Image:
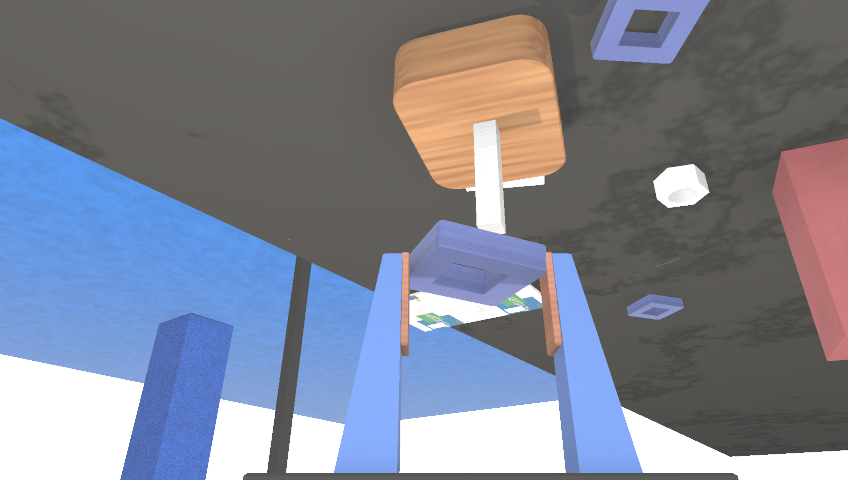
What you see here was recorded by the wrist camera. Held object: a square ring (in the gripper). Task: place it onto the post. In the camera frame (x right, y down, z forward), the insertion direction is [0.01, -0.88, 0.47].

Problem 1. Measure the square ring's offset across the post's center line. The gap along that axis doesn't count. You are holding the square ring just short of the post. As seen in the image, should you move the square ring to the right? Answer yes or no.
Yes
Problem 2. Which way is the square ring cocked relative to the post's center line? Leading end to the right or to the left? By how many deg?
4° right
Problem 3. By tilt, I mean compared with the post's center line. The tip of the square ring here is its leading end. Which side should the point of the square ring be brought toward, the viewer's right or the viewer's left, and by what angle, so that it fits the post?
The viewer's left, 4°
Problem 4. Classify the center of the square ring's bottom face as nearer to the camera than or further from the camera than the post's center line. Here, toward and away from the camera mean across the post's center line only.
Nearer
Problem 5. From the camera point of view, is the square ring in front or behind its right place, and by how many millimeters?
In front, 34.2 mm
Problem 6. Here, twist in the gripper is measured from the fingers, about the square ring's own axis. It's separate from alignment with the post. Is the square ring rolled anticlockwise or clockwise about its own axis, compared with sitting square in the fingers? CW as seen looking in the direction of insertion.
Clockwise
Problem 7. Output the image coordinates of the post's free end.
(491, 229)
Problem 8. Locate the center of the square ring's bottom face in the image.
(470, 254)
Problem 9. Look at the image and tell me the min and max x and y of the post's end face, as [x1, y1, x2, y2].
[476, 222, 505, 236]
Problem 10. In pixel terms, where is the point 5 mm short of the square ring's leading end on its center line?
(469, 273)
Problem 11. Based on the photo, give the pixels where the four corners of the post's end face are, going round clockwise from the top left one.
(476, 225), (501, 222), (505, 233), (482, 236)
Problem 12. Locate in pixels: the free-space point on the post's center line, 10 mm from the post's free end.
(492, 257)
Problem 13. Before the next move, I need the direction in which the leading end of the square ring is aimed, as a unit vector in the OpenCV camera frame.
[0.08, -0.89, 0.45]
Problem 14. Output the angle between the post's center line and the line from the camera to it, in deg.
61
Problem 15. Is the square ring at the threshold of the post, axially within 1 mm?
No
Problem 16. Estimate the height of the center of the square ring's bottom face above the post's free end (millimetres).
25.4
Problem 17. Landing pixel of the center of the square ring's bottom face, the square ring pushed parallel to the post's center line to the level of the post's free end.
(468, 169)
